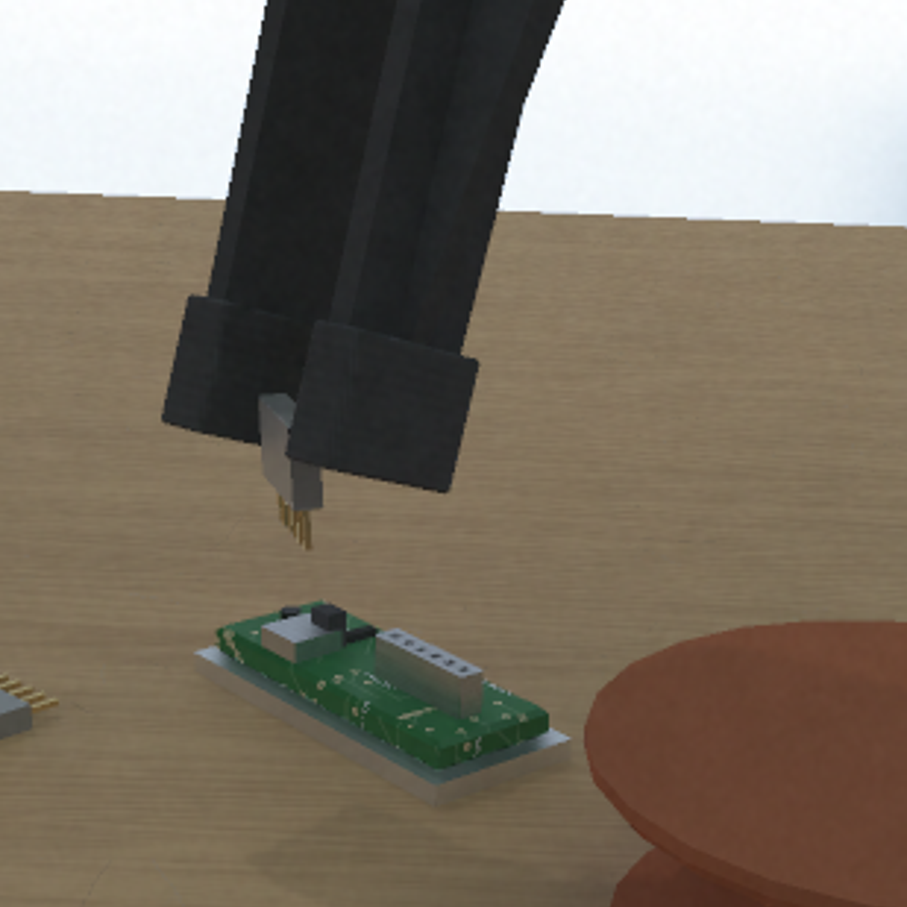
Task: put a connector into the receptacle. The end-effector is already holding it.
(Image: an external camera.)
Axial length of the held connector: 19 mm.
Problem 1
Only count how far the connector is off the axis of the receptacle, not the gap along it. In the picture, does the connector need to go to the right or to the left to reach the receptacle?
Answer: It needs to go to the right.
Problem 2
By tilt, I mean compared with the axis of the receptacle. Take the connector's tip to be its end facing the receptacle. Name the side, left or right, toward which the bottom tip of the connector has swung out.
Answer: right
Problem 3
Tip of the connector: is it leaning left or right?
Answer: Right.
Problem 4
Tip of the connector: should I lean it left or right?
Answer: Left.
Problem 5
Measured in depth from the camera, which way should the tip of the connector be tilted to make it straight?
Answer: Away from the camera
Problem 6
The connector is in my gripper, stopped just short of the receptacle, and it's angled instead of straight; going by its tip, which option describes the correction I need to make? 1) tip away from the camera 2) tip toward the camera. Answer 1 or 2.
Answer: 1
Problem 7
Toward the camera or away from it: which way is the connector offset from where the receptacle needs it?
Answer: Toward
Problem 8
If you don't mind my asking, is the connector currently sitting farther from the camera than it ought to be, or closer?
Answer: closer
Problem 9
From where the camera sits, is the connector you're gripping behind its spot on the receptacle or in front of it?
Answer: In front
